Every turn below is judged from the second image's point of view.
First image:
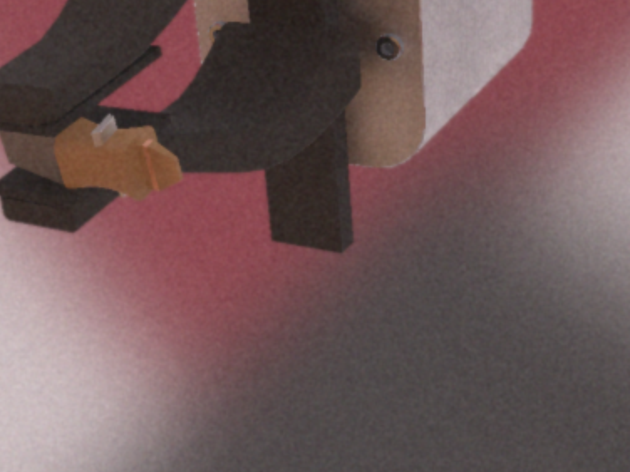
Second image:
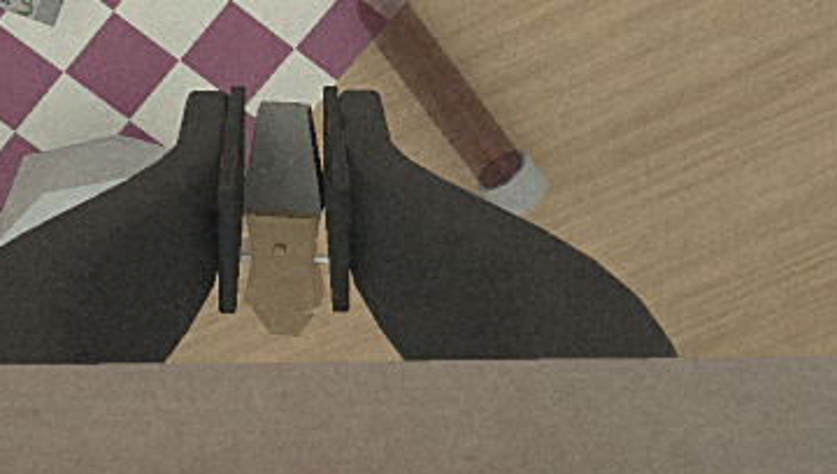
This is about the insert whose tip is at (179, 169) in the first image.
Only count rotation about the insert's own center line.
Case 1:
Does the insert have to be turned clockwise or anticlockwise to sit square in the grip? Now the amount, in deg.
10° anticlockwise
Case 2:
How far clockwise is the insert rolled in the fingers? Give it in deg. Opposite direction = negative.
10
